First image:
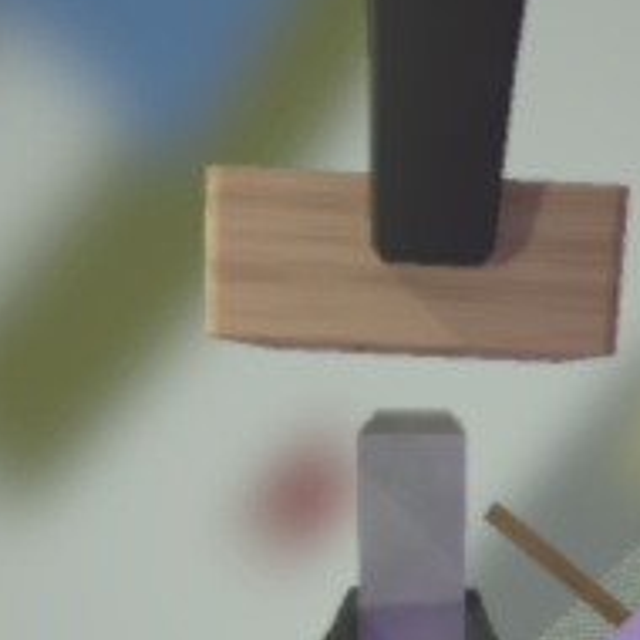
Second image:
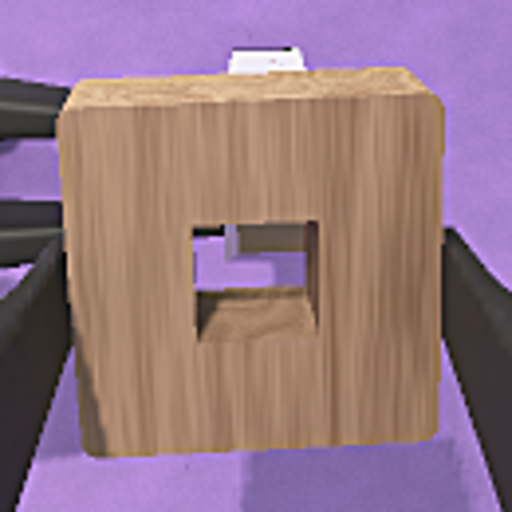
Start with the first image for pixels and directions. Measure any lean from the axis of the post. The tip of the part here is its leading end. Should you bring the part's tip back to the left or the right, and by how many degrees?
The right, 3°
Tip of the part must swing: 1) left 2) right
2
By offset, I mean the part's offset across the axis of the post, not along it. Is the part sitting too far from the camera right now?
No
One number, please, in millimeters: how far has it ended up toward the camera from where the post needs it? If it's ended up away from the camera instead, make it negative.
+3.3 mm
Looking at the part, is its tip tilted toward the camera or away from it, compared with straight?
toward
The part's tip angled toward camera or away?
toward
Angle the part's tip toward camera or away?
away
